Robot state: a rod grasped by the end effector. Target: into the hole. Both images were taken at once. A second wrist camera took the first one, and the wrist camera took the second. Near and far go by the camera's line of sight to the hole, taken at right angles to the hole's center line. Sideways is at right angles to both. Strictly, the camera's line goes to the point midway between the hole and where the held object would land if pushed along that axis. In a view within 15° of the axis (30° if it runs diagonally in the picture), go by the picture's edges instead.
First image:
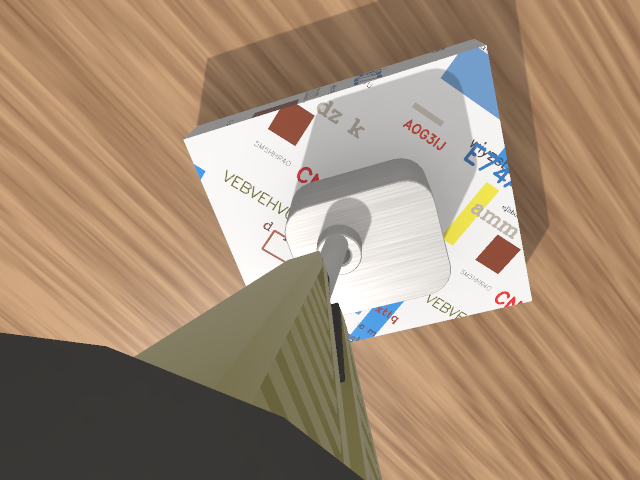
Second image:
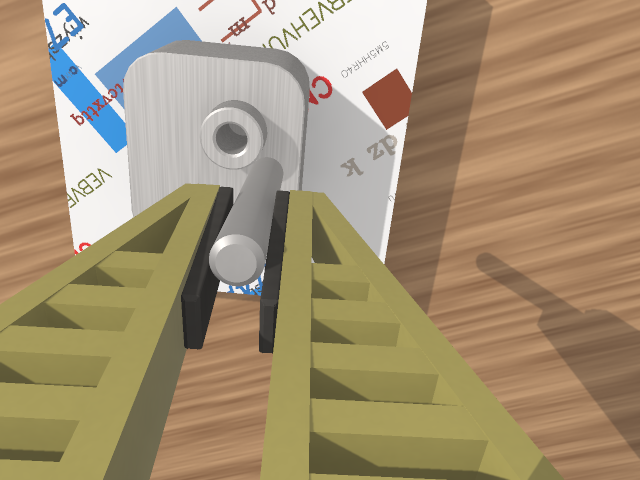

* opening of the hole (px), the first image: [339, 255]
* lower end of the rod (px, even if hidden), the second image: [267, 172]
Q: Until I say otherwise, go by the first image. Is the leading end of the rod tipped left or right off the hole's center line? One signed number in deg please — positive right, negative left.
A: +8
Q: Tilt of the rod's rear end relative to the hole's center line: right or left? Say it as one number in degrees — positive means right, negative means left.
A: -8
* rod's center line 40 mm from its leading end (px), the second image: [243, 241]
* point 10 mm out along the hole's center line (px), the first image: [338, 272]
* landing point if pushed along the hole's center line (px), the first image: [338, 226]
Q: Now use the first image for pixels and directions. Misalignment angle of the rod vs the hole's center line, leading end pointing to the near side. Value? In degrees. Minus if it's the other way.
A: 0
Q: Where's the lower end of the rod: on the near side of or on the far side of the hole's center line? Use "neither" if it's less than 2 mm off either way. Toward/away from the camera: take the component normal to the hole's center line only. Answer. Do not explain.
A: near side
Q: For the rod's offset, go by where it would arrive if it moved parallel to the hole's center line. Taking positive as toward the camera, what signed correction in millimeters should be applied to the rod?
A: -9.1 mm
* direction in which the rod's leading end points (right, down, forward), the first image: [0.20, -0.43, 0.88]
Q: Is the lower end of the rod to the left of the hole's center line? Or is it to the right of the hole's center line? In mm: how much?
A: left, 0.7 mm
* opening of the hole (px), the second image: [231, 139]
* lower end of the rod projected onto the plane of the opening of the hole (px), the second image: [273, 155]
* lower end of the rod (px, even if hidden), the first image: [337, 242]
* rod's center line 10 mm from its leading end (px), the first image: [330, 260]
